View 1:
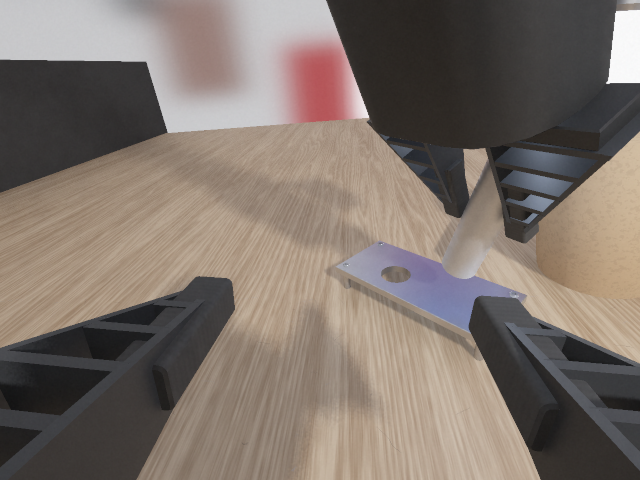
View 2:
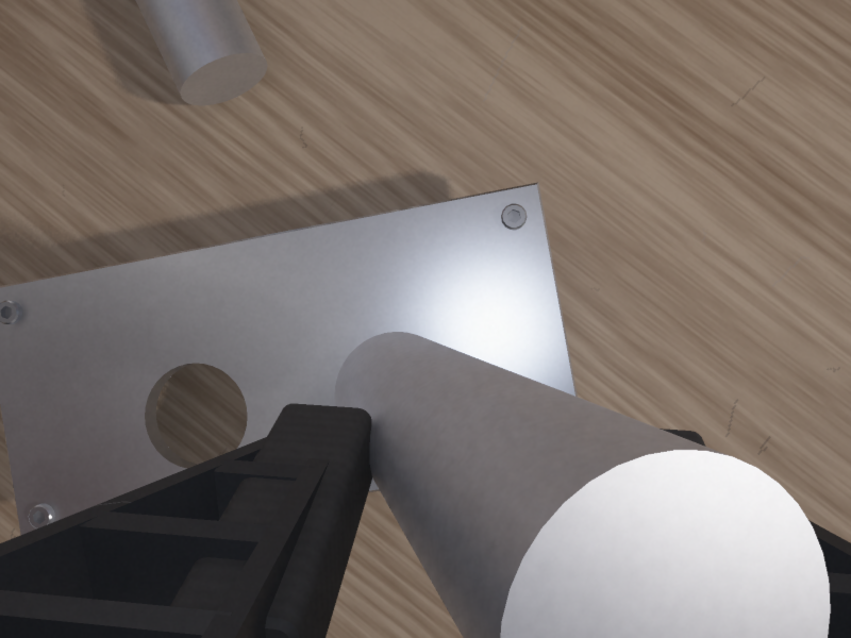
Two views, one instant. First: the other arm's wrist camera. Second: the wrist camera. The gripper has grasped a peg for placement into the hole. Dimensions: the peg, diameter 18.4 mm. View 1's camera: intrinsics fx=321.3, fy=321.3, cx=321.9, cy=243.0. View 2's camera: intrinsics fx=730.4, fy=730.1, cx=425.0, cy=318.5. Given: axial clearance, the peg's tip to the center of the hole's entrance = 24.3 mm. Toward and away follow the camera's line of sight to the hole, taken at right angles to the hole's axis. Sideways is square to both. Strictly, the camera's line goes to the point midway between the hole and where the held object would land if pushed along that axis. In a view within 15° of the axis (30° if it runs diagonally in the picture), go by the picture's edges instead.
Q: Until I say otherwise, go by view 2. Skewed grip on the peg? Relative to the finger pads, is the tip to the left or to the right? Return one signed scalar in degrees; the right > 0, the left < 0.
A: -18
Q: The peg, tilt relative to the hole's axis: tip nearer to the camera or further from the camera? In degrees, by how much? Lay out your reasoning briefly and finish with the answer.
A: Tip at [396, 393]
50 mm back along its center line: [510, 490]
If it were straight, that would be at [316, 447]
The difference has a component of 161.7 px nearer to the camera
At about 12.13 px/mm, that's 161.7 / 12.13 = 13.3 mm
Its tail end leans asin(13.3 / 50) = 15° that way, so its tip points further from the camera
=> 15° further
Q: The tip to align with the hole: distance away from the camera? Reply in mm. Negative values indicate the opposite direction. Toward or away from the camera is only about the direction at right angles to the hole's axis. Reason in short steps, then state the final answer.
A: View 2: tip at [396, 393], hole at [195, 416]
View 1: tip at [458, 265], hole at [395, 274]
Let g be the gap along the axis, d the offset away from view 2's camera, and s the offset downward in view 2
s ≈ 8.0 mm
In view 2 it looks -28.2 mm out along the axis: 0.4 g + 0.91 d - 0.06 s = -28.2
In view 1 it looks 6.4 mm out along the axis: 0.83 g + 0.23 d - 0.51 s = 6.4
Solving: g = 24.0 mm, d = -41.0 mm
=> 41.0
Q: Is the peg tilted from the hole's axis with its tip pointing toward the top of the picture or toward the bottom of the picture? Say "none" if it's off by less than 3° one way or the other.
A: up
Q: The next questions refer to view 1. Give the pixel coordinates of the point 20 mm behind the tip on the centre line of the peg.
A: [472, 240]
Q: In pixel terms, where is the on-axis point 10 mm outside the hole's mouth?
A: [395, 261]
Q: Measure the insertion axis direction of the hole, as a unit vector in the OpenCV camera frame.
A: [0.08, 0.87, 0.48]
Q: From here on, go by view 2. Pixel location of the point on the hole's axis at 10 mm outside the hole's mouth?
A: [172, 423]
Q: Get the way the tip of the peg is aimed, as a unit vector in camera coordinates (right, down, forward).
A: [-0.23, -0.06, 0.97]
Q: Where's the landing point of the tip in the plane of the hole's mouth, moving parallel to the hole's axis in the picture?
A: [413, 381]
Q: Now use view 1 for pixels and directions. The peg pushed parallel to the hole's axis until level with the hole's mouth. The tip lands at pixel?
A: [453, 300]
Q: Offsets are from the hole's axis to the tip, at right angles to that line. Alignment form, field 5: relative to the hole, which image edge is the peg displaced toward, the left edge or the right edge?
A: Right edge
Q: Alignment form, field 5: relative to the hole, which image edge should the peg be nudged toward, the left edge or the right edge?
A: Left edge
